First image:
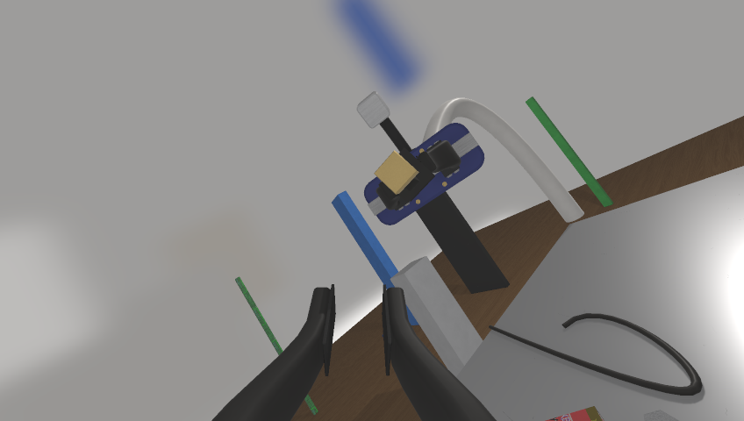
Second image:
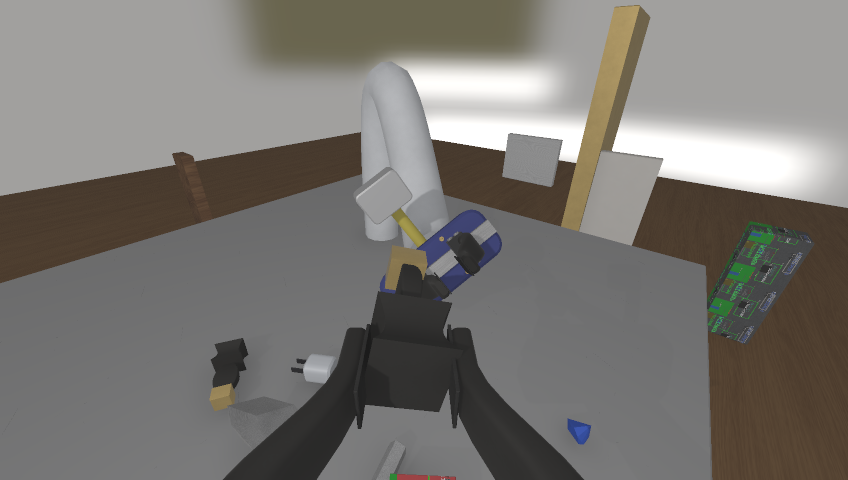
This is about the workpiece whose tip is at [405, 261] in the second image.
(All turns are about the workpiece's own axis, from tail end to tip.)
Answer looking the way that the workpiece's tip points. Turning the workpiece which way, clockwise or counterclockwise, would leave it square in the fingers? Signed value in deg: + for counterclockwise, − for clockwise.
13

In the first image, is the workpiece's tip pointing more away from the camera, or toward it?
Toward

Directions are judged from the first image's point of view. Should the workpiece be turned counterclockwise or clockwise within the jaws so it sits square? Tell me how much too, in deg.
Clockwise, 13°
